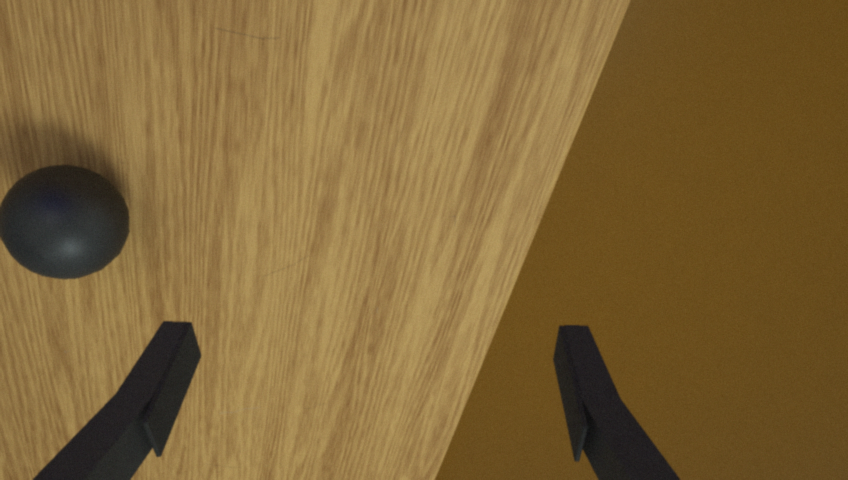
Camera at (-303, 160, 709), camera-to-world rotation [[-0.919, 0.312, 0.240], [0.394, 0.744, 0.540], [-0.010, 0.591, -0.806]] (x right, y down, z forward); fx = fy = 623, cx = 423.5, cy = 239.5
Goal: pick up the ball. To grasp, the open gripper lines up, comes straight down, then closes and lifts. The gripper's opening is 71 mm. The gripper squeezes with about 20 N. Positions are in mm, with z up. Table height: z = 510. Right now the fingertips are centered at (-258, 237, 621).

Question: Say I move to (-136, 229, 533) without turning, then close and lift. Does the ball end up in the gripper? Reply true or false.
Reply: true

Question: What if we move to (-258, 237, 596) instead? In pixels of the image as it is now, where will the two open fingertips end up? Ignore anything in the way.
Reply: (229, 261) and (538, 263)

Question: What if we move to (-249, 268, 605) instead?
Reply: (257, 382) and (541, 385)

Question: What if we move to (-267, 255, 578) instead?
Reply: (312, 257) and (579, 259)

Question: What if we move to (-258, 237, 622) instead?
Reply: (196, 340) and (556, 343)
